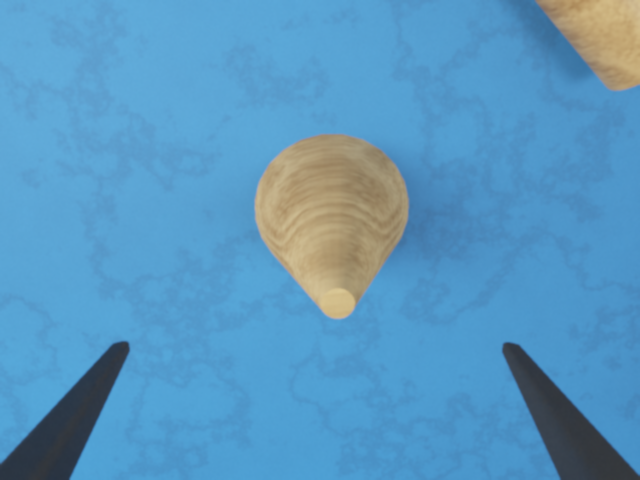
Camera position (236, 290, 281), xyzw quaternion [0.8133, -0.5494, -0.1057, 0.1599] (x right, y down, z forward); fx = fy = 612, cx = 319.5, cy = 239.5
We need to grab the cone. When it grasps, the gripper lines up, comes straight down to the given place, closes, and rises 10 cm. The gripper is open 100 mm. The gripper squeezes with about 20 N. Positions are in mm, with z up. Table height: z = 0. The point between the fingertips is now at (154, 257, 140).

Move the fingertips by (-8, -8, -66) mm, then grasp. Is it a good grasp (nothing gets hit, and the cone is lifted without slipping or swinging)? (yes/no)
yes

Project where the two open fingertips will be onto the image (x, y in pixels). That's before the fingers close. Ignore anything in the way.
(196, 275) and (463, 276)

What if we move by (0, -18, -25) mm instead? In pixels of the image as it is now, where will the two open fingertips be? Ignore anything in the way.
(208, 322) and (530, 323)

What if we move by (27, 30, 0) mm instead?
(41, 220) and (448, 222)
